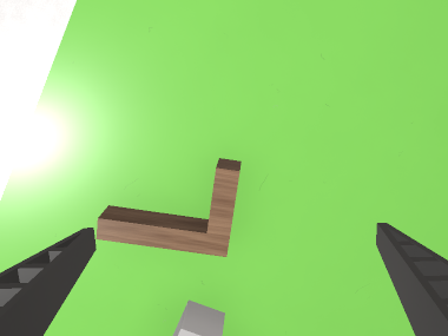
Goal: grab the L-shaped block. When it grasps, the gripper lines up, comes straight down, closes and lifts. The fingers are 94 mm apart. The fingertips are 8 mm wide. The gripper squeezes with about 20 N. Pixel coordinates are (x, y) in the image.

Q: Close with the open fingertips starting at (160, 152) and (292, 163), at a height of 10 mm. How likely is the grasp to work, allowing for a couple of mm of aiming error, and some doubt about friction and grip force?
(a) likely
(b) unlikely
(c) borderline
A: c
